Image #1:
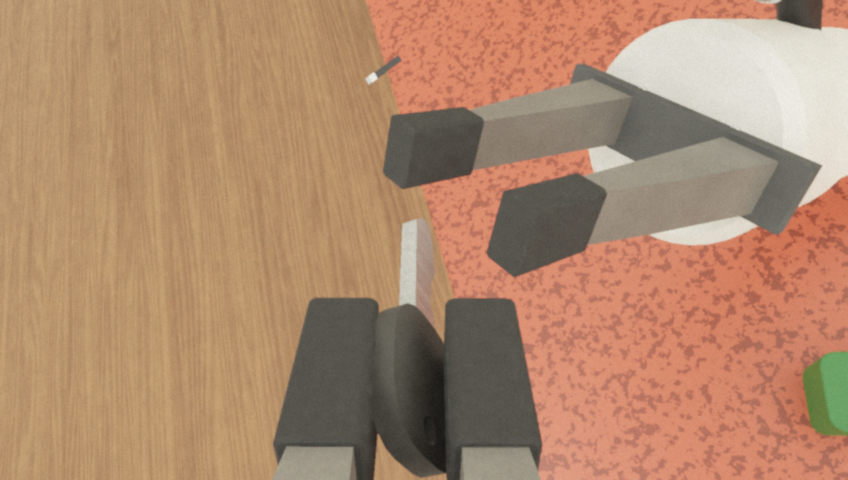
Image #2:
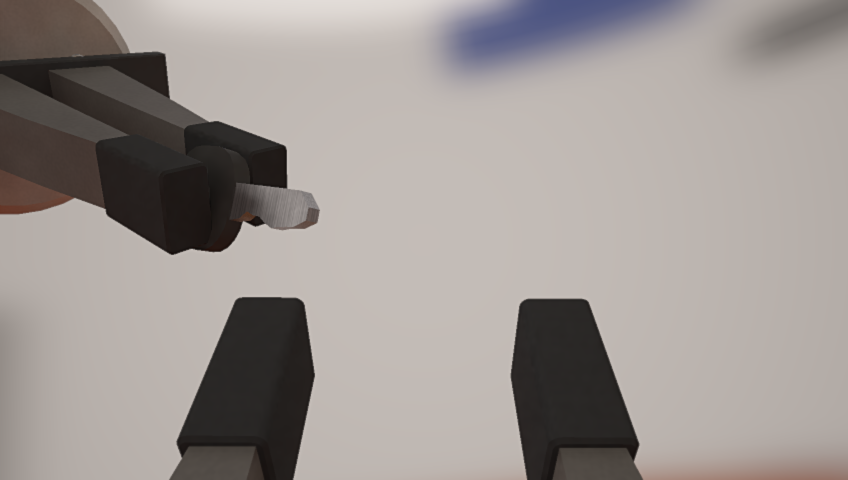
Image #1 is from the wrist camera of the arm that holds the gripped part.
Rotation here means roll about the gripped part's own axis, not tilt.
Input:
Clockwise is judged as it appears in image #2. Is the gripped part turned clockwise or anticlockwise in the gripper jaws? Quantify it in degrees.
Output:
Clockwise, 25 deg
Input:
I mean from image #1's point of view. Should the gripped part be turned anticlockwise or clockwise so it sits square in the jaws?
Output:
Clockwise
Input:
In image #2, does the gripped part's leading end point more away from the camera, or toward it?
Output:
Toward
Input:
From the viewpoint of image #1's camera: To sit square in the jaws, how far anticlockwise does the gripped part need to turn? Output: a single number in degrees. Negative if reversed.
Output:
-25
